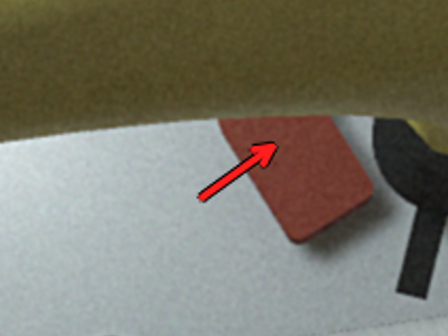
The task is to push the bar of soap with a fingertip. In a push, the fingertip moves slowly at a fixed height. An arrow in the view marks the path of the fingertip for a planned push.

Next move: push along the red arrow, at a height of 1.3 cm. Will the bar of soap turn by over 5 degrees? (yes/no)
yes
